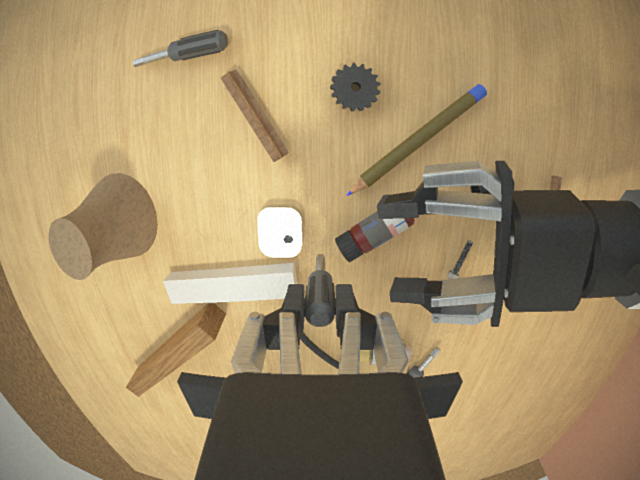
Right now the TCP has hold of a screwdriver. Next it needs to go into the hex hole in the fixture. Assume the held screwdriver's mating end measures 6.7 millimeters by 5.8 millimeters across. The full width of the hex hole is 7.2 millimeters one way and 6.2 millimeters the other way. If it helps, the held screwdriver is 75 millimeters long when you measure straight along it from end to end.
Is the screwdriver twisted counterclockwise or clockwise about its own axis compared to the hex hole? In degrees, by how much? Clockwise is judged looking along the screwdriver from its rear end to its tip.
Unclear from this view: probably between 18 deg clockwise and 10 deg counterclockwise. I'd look again from closer, or from another side.
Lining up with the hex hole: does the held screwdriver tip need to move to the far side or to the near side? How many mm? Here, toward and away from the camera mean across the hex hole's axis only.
Near side, 9.5 mm
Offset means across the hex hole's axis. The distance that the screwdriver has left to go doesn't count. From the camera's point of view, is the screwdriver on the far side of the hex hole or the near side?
The far side
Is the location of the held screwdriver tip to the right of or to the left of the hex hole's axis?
Right
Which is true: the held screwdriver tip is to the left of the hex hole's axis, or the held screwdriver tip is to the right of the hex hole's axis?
Right
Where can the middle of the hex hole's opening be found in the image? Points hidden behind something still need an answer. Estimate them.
(288, 239)
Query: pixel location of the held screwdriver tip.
(320, 257)
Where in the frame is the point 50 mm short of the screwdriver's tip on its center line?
(320, 293)
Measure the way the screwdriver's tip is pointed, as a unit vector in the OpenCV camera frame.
[0.01, -0.37, 0.93]
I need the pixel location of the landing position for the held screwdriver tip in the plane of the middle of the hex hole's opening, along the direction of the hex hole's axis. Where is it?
(320, 255)
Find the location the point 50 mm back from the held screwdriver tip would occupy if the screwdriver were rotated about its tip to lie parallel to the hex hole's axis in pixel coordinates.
(320, 294)
